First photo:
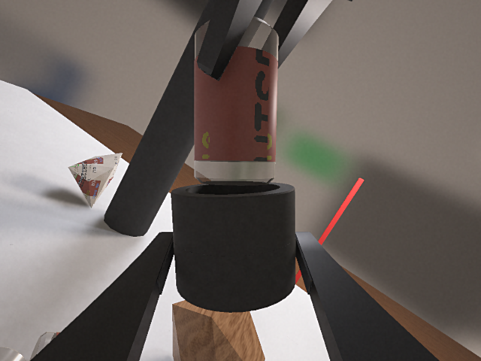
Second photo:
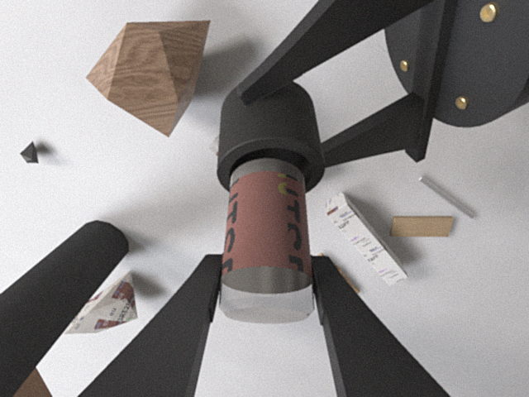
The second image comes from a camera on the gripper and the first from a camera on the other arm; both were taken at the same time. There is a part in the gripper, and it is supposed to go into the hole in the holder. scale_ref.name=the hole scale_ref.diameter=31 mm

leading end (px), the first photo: (234, 182)
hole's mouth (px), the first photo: (232, 187)
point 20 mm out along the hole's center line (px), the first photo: (230, 126)
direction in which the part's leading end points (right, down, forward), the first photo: [-0.01, 1.00, 0.07]
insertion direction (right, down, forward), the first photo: [0.03, 0.99, 0.10]
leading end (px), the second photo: (267, 179)
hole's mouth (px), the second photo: (270, 176)
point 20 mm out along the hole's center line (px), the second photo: (273, 224)
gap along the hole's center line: 1.4 mm
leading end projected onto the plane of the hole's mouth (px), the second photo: (267, 175)
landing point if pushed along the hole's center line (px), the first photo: (234, 187)
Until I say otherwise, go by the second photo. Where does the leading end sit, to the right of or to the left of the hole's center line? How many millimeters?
1.3 mm left
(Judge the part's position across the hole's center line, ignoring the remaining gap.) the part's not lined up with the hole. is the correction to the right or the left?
to the right
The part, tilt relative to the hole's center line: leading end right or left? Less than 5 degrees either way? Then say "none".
none
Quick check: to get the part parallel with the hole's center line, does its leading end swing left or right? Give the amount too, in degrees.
2.5 degrees left
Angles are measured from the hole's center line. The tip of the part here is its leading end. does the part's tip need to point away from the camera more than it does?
no
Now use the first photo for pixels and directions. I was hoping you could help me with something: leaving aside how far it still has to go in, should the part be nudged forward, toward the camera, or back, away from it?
forward
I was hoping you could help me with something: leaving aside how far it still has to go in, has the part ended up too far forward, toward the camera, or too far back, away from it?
back
